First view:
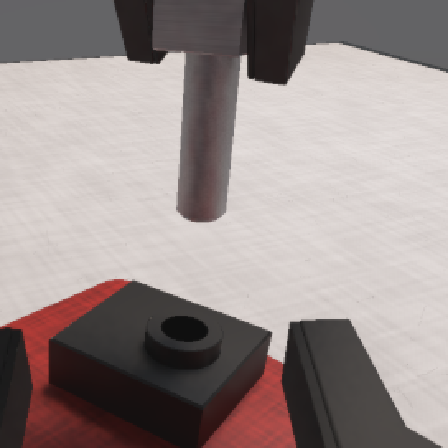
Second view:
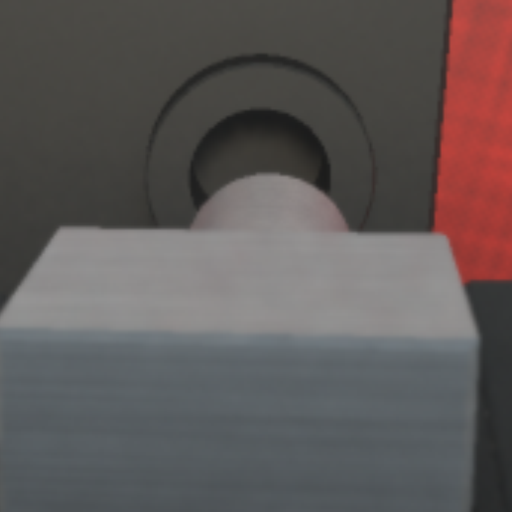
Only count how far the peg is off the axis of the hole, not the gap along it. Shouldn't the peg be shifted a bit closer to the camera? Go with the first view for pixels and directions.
Yes
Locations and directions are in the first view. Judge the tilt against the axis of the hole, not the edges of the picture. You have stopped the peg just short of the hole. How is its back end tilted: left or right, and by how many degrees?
Left, 3°
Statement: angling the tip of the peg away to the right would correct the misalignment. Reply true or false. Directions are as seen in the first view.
false
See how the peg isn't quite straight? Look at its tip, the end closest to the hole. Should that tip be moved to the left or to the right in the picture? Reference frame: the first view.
Left
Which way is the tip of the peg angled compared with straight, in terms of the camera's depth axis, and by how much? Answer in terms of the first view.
Toward the camera, 2°
